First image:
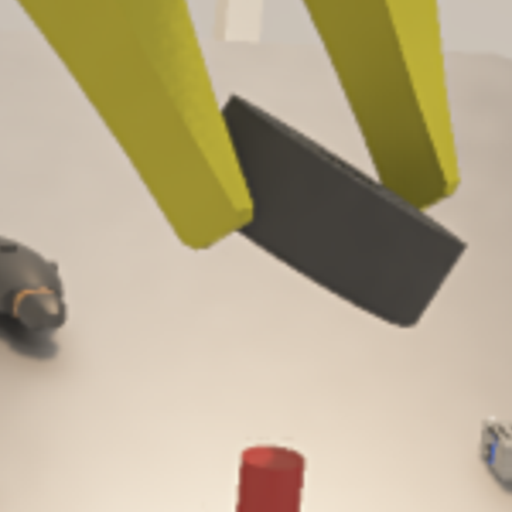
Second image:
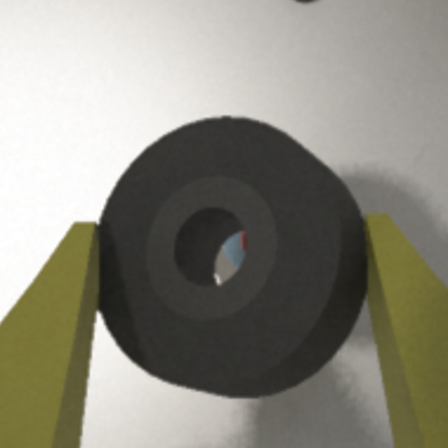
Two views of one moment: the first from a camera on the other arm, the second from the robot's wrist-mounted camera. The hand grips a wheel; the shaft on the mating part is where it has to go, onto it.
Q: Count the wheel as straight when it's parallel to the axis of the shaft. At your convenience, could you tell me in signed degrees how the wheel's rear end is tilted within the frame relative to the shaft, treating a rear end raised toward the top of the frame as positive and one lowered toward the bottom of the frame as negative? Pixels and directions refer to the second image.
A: +13°

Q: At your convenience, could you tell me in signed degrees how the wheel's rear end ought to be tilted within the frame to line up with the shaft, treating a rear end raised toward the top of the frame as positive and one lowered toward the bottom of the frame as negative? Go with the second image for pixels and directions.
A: -13°

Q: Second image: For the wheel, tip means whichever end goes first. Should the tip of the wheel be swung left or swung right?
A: It should be swung left.

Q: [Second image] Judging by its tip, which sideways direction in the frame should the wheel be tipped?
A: Left

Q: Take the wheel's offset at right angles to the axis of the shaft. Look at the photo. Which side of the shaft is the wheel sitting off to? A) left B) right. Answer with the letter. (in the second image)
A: A

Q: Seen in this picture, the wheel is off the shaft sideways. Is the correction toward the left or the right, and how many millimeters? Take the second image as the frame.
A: Toward the right, 4 mm

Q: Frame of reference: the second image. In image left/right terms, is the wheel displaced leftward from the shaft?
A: Yes

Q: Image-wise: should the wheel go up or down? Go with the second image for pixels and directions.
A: Up

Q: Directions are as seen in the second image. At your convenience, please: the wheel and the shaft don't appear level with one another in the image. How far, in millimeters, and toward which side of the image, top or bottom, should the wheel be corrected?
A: Toward the top, 3 mm

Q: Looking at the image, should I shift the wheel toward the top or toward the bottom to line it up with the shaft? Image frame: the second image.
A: Shift it toward the top of the image.
